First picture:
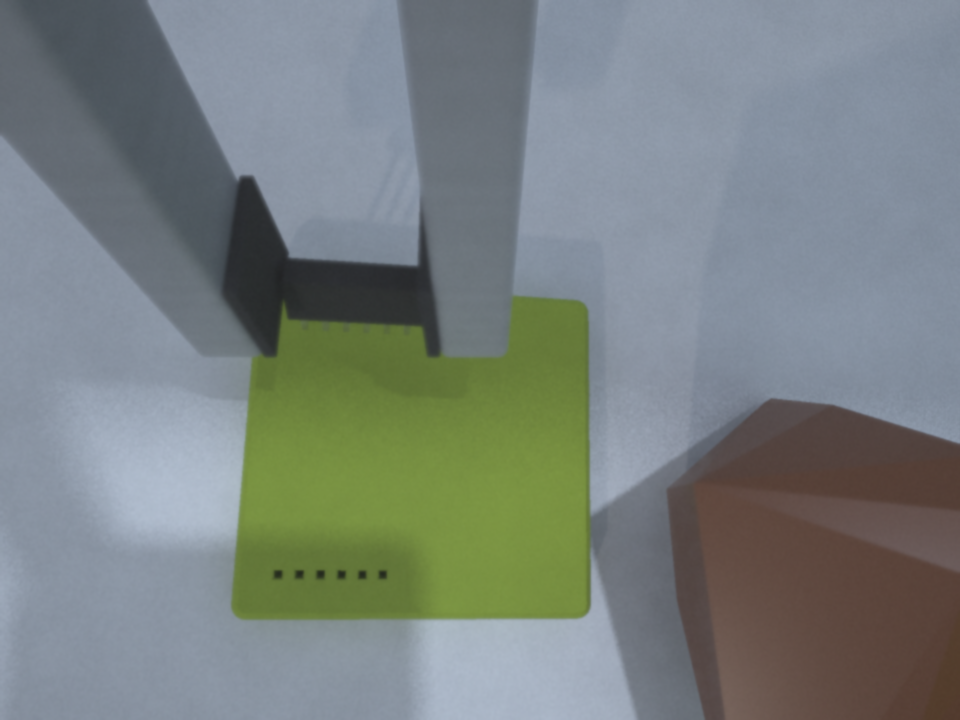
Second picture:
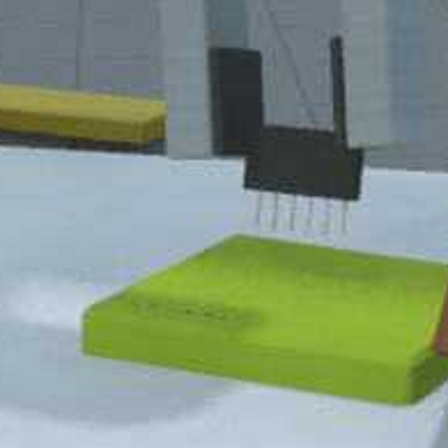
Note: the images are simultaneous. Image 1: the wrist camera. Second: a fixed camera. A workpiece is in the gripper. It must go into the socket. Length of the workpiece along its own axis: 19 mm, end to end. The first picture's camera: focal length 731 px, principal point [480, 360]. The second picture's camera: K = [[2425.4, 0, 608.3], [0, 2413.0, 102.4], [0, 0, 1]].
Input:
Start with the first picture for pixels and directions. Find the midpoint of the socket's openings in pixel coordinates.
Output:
[331, 574]

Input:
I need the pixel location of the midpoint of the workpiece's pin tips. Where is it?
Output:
[356, 329]

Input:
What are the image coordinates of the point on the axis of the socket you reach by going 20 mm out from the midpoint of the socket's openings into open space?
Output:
[328, 587]

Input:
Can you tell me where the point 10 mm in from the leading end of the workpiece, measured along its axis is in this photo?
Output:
[356, 303]

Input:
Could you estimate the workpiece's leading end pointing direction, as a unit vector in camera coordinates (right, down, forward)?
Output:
[-0.15, 0.40, 0.91]

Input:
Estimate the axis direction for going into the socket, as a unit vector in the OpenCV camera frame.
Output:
[-0.17, 0.19, 0.97]

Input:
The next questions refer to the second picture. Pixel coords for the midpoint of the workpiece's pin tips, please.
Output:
[297, 231]

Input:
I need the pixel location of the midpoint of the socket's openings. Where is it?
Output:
[181, 310]

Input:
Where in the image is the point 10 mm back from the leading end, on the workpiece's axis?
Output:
[302, 178]

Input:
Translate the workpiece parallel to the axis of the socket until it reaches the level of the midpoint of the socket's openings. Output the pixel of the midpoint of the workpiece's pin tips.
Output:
[296, 255]

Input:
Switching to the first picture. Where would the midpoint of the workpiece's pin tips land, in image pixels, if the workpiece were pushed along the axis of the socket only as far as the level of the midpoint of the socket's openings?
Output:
[356, 335]

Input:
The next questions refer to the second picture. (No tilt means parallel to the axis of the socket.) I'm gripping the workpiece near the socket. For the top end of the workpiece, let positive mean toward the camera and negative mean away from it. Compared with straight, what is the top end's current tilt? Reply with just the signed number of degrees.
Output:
-12

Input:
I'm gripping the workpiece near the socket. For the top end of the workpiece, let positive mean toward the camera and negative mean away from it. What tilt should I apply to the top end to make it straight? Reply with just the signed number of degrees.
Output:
12

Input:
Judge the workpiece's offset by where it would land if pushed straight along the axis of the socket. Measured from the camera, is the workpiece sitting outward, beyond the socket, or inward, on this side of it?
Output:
Outward

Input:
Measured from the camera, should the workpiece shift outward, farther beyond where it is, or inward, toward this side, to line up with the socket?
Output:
Inward

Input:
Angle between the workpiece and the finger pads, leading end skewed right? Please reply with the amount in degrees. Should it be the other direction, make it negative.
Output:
-9
